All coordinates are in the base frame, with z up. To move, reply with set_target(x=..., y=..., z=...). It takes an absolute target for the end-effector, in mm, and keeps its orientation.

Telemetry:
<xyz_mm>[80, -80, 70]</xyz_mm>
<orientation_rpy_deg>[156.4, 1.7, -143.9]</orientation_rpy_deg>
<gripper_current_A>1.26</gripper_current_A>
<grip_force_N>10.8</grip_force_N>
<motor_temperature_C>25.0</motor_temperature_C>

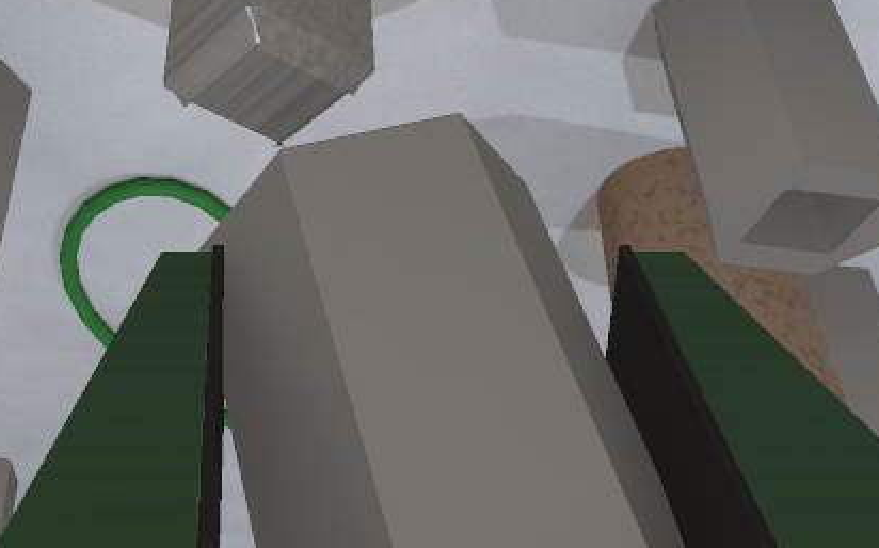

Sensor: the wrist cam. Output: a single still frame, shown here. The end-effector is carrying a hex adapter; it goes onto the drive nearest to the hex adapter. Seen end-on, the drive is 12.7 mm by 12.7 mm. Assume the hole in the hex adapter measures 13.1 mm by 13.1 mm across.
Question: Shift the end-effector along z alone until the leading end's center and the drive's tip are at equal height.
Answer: set_target(x=80, y=-80, z=64)
